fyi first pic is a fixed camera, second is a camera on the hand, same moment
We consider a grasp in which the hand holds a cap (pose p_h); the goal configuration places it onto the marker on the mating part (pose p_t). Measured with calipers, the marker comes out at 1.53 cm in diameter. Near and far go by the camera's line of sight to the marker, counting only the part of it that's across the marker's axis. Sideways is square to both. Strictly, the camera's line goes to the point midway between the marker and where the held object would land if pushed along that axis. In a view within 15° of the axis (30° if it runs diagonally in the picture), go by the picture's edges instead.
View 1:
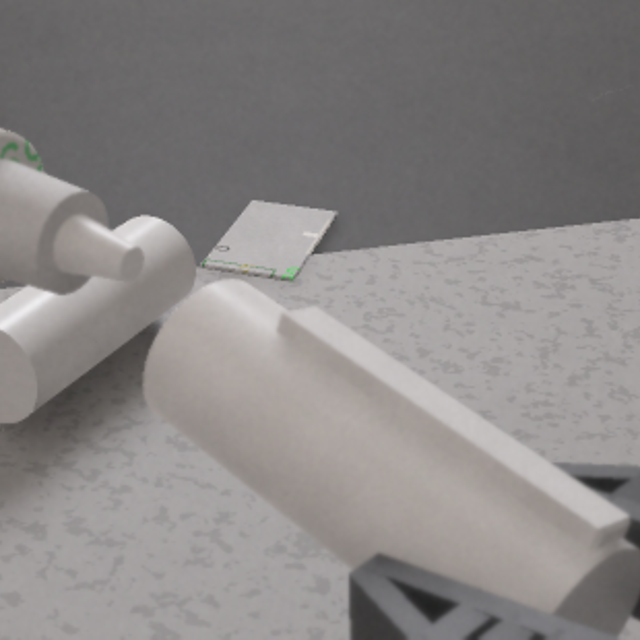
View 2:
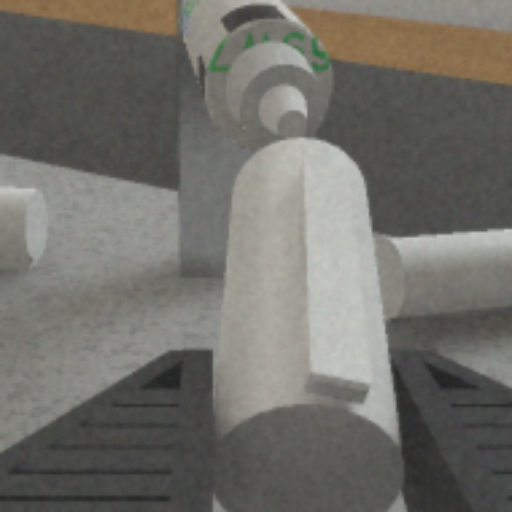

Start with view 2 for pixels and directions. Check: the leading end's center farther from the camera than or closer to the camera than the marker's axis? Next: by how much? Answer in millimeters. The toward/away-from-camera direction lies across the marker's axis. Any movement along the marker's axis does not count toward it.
6 mm farther
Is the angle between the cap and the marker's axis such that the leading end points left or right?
right
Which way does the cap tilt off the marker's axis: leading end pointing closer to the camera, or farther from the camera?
closer
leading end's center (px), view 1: (201, 348)
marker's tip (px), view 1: (132, 264)
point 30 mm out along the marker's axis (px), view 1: (335, 337)
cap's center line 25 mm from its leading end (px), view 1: (354, 461)
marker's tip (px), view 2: (292, 125)
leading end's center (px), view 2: (298, 199)
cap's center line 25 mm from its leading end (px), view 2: (301, 299)
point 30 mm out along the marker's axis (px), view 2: (332, 190)
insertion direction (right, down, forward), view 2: [-0.09, -0.52, 0.85]
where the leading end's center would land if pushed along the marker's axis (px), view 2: (286, 175)
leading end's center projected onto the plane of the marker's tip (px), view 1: (130, 320)
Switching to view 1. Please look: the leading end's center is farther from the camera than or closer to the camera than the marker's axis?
farther
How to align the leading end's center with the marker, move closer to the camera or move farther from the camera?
closer
